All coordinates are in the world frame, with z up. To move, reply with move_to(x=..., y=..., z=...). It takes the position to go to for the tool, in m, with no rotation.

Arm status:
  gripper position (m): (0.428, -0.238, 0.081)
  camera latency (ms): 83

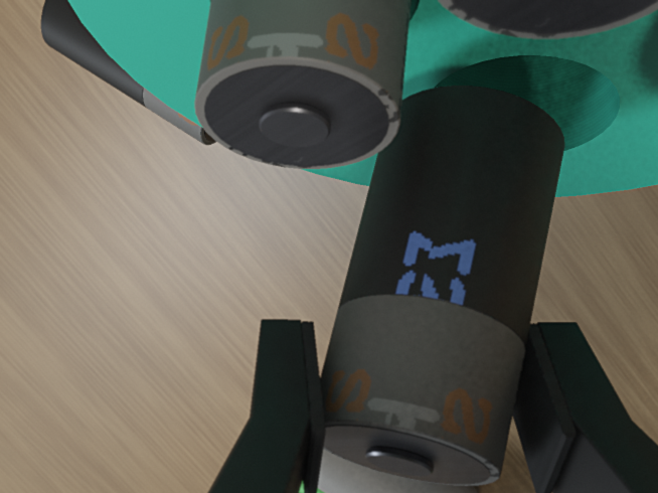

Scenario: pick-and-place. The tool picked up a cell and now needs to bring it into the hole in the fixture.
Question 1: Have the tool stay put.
move_to(x=0.428, y=-0.238, z=0.081)
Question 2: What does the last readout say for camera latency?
83 ms
